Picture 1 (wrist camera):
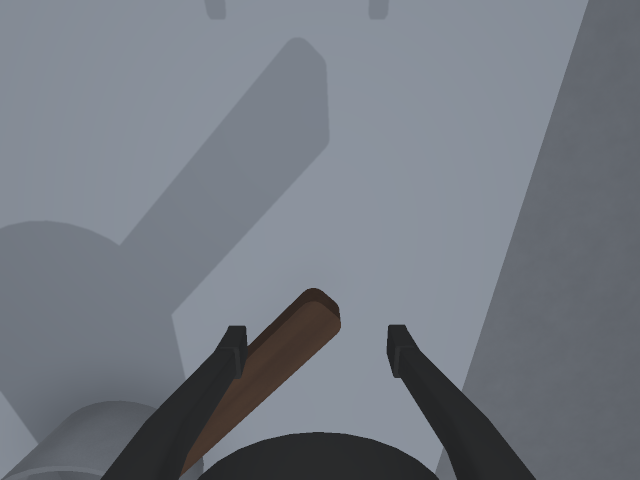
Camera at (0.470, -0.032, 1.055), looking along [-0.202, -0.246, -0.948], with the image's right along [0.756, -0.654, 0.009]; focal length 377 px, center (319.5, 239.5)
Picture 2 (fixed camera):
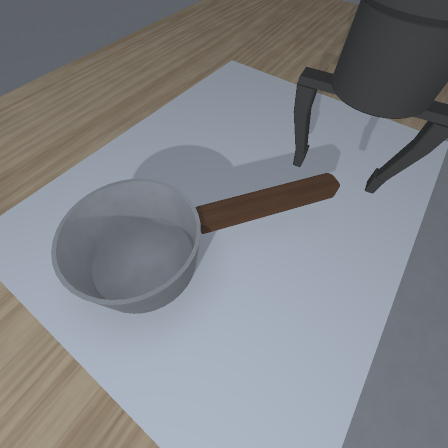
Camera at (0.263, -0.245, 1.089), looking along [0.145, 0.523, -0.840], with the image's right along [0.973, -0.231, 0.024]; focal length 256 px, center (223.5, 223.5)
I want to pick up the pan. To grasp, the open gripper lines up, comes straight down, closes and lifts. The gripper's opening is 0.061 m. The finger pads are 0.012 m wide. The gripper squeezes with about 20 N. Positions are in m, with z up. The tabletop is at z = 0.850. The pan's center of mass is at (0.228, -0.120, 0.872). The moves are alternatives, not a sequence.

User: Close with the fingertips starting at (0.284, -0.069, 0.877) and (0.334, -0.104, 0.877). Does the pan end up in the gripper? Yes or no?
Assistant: No

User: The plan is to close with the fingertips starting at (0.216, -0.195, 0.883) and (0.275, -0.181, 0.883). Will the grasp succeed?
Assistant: No
